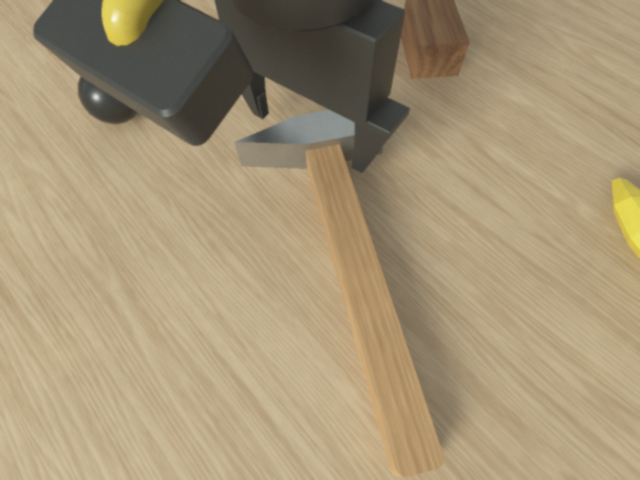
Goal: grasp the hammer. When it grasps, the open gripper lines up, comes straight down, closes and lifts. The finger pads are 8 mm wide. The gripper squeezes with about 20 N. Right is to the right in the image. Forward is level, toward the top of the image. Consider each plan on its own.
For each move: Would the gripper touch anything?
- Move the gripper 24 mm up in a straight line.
No
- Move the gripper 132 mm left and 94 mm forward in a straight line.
Yes
